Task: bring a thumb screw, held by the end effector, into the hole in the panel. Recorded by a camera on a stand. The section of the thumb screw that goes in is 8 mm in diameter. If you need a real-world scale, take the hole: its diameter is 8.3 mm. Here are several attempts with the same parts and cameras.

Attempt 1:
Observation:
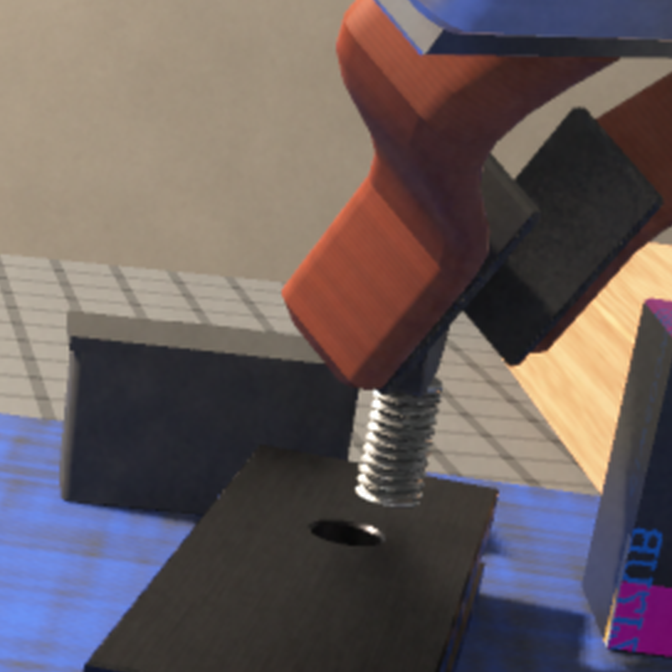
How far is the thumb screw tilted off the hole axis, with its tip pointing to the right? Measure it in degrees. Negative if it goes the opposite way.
-1
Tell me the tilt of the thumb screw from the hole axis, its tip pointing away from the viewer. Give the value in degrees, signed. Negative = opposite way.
0

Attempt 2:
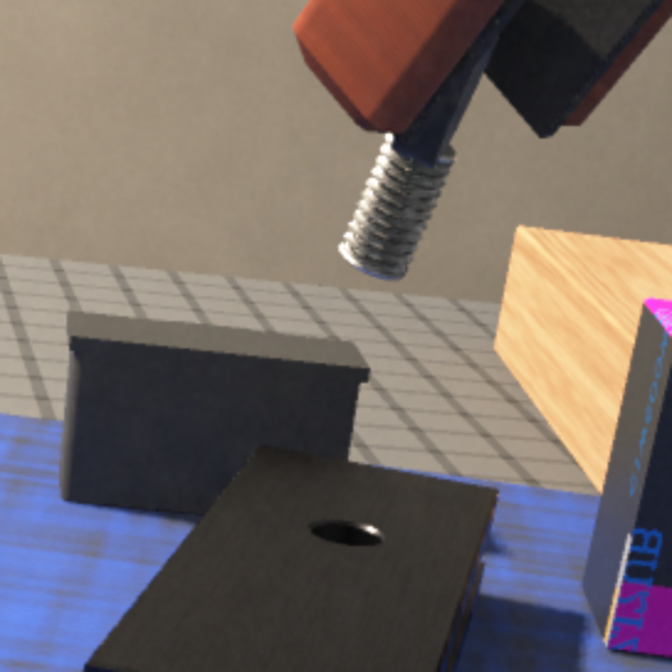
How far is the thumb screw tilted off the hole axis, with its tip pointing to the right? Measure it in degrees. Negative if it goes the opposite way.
-14
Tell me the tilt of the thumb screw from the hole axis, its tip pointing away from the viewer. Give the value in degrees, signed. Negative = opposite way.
10
